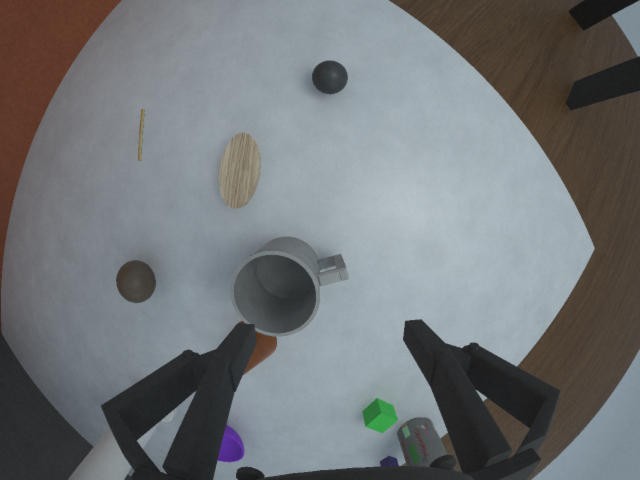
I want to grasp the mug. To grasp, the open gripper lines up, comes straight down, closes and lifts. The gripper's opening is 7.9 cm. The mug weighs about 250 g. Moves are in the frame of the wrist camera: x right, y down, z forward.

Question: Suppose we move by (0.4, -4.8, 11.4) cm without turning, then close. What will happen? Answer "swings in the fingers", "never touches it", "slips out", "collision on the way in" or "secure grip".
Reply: collision on the way in

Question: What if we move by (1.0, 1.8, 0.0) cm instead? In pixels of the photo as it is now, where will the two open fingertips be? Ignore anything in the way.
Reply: (275, 364) and (417, 358)

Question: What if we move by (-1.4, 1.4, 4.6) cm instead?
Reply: (252, 329) and (363, 329)

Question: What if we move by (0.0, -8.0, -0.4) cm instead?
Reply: (252, 181) and (407, 179)

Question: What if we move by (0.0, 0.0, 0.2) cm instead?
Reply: (256, 332) and (402, 329)

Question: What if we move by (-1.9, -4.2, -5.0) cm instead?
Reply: (167, 262) and (400, 260)

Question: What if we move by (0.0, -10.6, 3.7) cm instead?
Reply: (268, 156) and (386, 154)

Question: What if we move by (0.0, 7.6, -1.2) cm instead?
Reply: (262, 451) and (395, 448)

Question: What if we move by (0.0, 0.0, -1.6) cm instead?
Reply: (248, 345) and (413, 341)
